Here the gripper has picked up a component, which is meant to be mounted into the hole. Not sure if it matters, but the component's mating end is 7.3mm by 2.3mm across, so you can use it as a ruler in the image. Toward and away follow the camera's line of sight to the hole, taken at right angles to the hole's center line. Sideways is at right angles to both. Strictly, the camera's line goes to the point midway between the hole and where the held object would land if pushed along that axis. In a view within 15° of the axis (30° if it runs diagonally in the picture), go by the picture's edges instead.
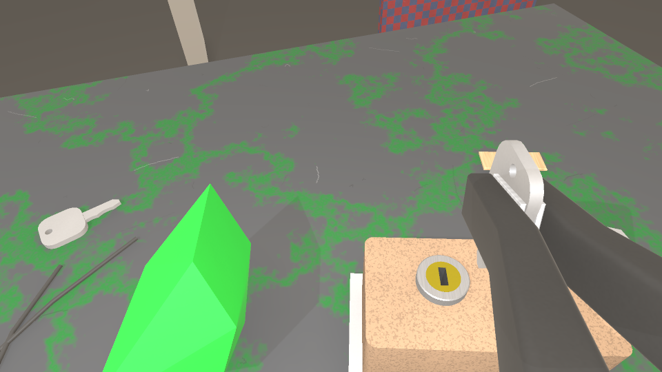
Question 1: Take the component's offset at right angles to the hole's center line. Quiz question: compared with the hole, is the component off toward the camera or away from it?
Toward it
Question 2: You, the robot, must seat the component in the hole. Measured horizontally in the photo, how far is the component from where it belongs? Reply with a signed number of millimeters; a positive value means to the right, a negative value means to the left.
+10 mm
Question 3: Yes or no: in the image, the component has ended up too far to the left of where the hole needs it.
No
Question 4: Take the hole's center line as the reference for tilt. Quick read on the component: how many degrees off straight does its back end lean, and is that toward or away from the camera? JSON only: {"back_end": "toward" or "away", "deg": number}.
{"back_end": "away", "deg": 5.1}
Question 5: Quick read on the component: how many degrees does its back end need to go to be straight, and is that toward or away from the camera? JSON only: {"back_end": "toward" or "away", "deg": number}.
{"back_end": "toward", "deg": 5.1}
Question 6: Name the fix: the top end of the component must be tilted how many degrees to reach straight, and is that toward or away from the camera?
5.1 degrees toward the camera
